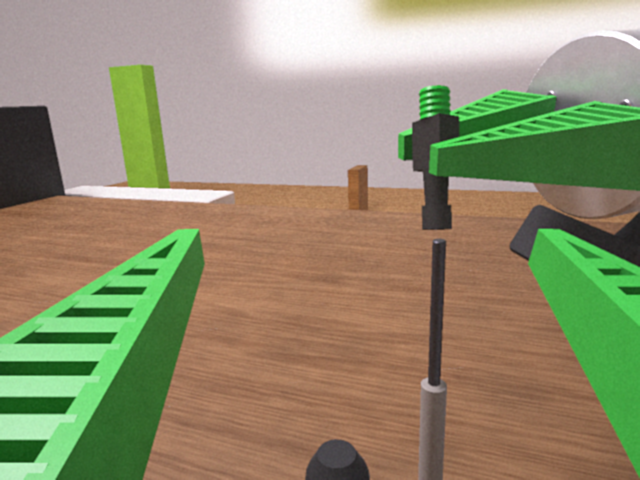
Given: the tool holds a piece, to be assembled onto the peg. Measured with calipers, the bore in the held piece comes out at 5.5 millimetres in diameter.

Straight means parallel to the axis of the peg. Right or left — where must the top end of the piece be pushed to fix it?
It must be pushed to the right.
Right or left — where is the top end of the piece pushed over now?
It is pushed over to the left.
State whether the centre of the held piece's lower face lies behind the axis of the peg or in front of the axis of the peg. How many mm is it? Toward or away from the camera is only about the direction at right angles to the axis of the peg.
In front, 11.3 mm
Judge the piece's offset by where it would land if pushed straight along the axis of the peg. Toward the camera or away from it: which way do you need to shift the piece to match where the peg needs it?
Away
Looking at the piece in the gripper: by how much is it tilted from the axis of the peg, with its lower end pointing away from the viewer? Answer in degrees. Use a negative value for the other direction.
-16
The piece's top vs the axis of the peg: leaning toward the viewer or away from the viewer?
Away
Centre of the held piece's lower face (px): [436, 229]
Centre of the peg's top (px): [439, 240]
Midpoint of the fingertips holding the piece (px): [416, 153]
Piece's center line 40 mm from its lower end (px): [434, 116]
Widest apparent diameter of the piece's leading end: 30 px
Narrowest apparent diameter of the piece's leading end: 0 px
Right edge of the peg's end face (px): [446, 240]
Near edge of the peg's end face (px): [439, 242]
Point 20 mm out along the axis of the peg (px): [441, 188]
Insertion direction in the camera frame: [0.04, 0.96, 0.29]
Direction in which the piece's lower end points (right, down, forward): [0.02, 1.00, 0.01]
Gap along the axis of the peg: 7.3 mm
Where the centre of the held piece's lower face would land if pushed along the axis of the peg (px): [436, 249]
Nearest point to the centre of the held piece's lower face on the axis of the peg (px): [440, 221]
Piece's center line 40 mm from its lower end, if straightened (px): [441, 112]
